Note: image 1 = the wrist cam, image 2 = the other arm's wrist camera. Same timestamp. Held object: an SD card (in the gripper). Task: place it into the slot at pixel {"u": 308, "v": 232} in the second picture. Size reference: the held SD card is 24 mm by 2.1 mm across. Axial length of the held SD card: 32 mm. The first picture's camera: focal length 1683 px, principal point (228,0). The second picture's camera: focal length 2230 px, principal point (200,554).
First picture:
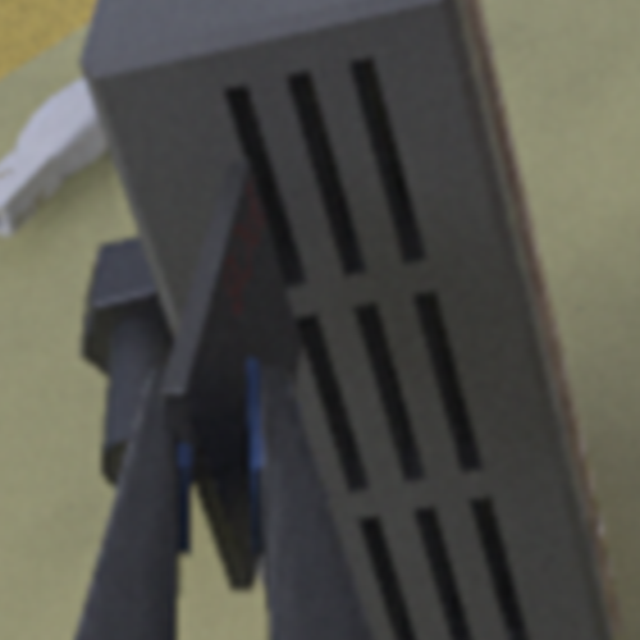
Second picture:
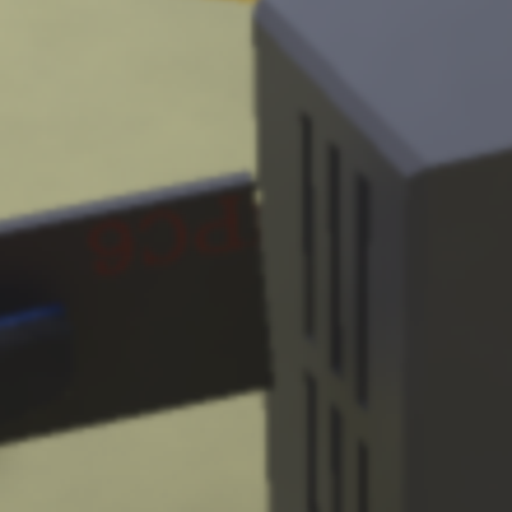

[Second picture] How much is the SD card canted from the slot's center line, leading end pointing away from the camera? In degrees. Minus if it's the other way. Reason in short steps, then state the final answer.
If it were straight, the SD card would be seen about 72° from end-on
It's seen about 81° from end-on
Its tail end leans 81 - 72 = 9° away from the camera, so its leading end points toward the camera
Answer: -9
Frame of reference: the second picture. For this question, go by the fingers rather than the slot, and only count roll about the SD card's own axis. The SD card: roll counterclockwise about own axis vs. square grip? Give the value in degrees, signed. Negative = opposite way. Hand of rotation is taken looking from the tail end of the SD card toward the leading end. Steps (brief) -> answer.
Across its leading end, its midline runs from (252,174) to (272,382)
Square in the fingers, that would run from (260,193) to (266,364)
So it's rolled about 14° counterclockwise
Answer: 14
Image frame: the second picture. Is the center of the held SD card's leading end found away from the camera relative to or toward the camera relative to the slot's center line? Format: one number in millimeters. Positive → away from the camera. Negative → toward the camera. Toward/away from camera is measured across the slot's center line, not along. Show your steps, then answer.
The second picture: leading end at (263,282), slot at (308,232)
The first picture: leading end at (267,256), slot at (266,189)
Let g be the gap along the axis, d the offset away from the second picture's camera, and s the offset downward in the second picture
s ≈ 3.7 mm
In the second picture it looks 5.3 mm out along the axis: 0.94 g + 0.33 d = 5.3
In the first picture it looks 0.4 mm across the axis (right is positive): -0.64 d + 0.77 s = 0.4
Solving: g = 4.3 mm, d = 3.8 mm
Answer: 3.8
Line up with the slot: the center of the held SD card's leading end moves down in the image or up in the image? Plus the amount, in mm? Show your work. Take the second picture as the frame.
Leading end at (263,282), slot at (308,232)
Gap along the axis ≈ 4.3 mm
Pushed straight in, it lands at (304,273)
Its miss has a component of 38.7 px down in the image
Scale that way ≈ 10.55 px/mm
Offset = 38.7 / 10.55 = 3.7 mm
Answer: up, 3.7 mm
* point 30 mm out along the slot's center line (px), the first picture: (256,374)
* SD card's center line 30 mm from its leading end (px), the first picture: (212,479)
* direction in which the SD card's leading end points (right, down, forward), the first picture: [0.18, -0.51, 0.84]
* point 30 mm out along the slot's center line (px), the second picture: (4,302)
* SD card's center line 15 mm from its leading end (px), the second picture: (110,314)
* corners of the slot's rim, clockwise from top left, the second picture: (301,108), (312,120), (315,348), (305,335)
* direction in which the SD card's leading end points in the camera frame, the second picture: [0.97, -0.21, 0.10]
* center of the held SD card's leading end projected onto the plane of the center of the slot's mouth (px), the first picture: (268,232)
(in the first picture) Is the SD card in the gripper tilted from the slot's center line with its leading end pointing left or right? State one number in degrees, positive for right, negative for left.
7
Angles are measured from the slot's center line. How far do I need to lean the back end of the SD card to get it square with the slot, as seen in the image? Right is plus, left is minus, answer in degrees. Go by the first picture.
7°
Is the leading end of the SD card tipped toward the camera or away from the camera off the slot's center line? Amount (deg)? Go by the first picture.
toward, 6°
